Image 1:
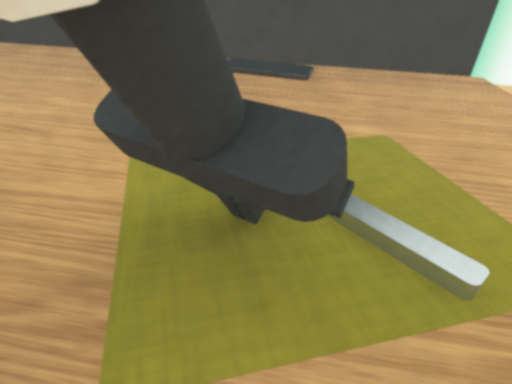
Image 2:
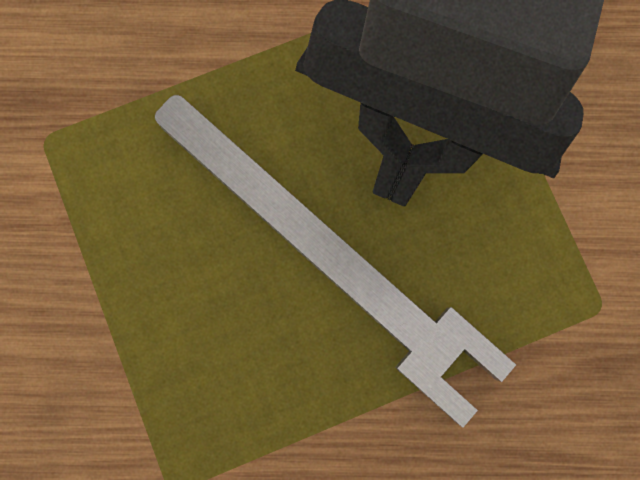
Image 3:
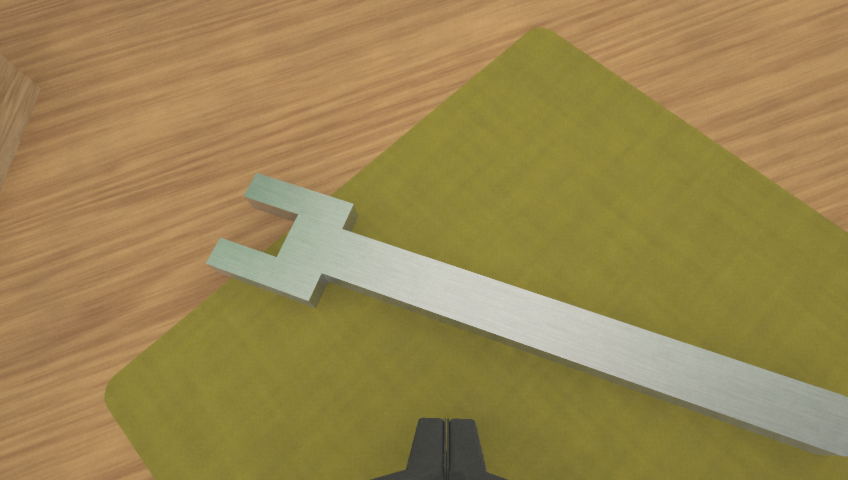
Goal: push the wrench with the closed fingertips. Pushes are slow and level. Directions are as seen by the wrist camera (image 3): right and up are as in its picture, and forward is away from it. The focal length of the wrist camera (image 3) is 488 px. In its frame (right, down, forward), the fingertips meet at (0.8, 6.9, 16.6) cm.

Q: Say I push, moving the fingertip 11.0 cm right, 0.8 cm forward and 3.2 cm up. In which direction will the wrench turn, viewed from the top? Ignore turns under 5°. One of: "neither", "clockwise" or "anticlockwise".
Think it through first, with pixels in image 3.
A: The push goes from (446, 443) to (753, 344).
In image 3, it goes mostly right.
The center of mass is at (481, 305).
The push's line passes below the center of mass.
Pushing right, below the center of mass, turns it counterclockwise.
Answer: anticlockwise

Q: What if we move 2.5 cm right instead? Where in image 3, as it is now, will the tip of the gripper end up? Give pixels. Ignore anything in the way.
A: (518, 443)
